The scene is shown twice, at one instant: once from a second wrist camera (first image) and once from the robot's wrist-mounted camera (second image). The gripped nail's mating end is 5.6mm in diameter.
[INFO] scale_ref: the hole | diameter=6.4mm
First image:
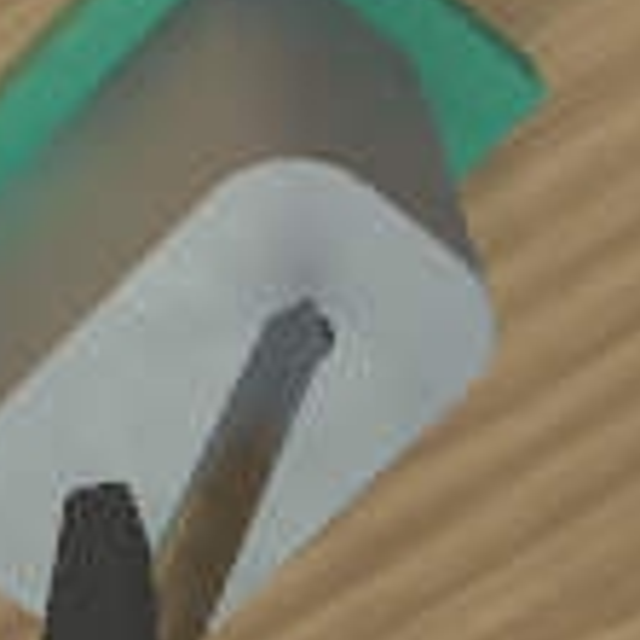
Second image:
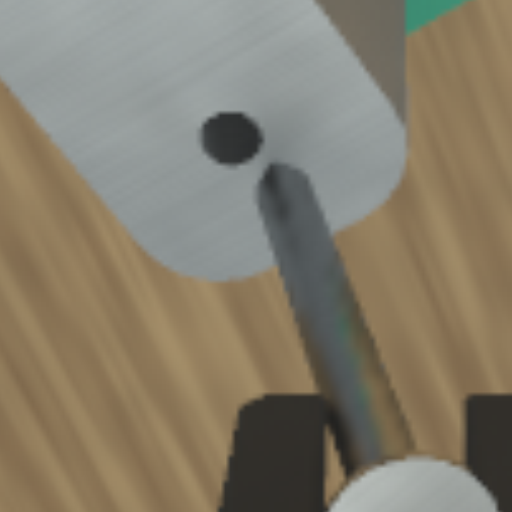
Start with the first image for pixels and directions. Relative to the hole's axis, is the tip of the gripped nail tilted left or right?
Right
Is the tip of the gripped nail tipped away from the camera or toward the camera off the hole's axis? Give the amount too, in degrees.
Away, 9 deg
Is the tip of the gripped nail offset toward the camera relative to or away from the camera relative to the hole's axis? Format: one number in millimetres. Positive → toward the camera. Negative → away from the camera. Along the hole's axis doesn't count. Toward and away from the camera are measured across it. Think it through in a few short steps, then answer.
The first image: tip at (310, 300), hole at (298, 338)
The second image: tip at (273, 164), hole at (231, 138)
Let g be the gap along the axis, d the offset away from the first image's camera, and s the offset to the right in the first image
s ≈ 1.6 mm
In the first image it looks -3.1 mm out along the axis: 0.52 g + 0.85 d - 0.01 s = -3.1
In the second image it looks 4.7 mm across the axis (right is positive): -1.0 d + 0.04 s = 4.7
Solving: g = 1.6 mm, d = -4.6 mm
Answer: 4.6
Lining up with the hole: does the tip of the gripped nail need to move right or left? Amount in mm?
Left, 1.6 mm
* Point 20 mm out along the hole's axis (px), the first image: (318, 465)
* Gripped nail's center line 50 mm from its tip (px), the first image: (180, 588)
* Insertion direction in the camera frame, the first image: [-0.02, -0.42, 0.91]
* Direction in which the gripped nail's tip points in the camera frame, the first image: [0.25, -0.31, 0.92]
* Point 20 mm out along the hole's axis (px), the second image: (215, 253)
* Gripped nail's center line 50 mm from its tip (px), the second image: (349, 375)
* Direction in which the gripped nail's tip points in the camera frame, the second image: [-0.18, -0.22, 0.96]
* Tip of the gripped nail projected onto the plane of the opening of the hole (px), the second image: (274, 156)
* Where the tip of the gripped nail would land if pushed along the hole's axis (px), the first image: (309, 292)
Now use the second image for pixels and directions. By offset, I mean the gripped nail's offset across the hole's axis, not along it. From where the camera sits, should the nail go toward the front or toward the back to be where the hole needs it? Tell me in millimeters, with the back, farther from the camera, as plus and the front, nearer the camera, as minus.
-1.5 mm
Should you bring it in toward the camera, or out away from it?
In toward the camera
